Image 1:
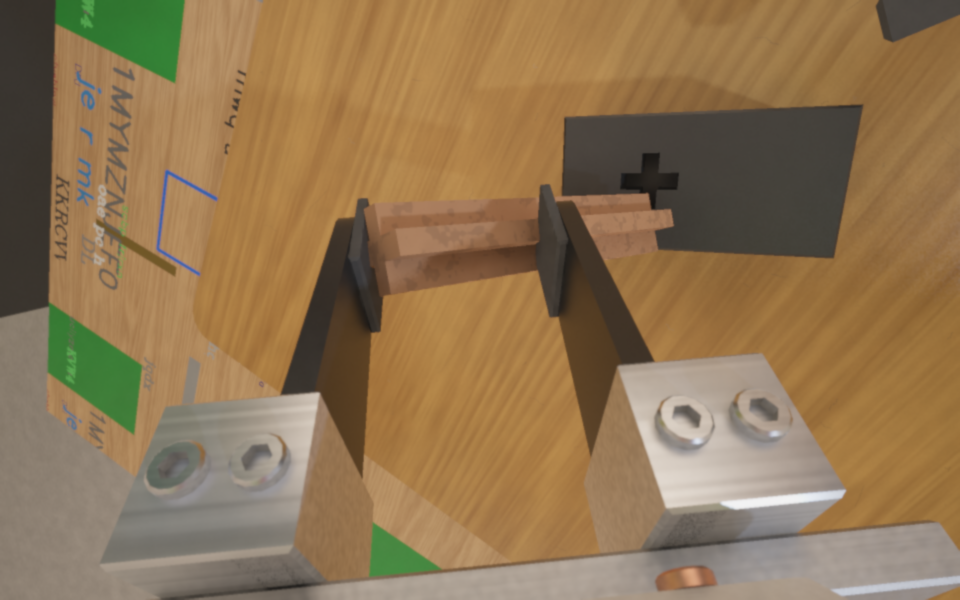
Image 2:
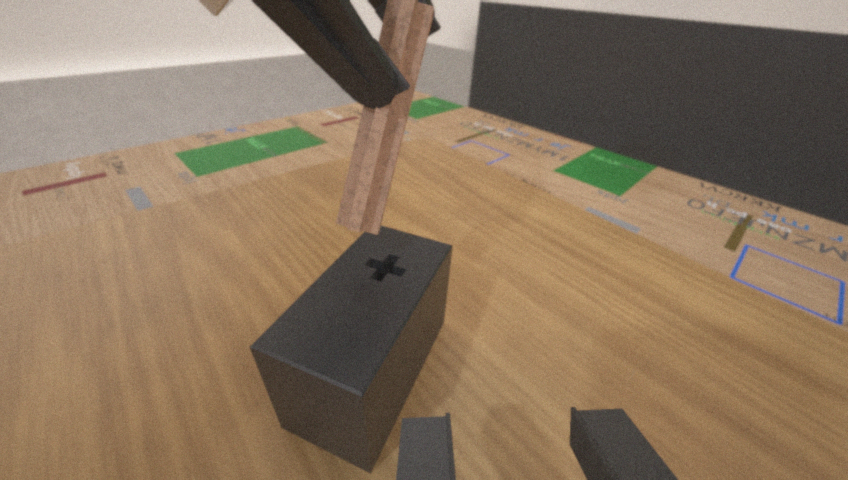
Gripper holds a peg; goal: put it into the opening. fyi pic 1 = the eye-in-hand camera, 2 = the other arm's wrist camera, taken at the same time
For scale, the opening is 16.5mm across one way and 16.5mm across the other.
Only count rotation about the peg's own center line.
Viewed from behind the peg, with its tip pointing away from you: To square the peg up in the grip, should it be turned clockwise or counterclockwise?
clockwise
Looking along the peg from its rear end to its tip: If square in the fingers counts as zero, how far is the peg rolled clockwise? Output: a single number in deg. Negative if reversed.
-9
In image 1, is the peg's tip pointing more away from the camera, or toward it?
away
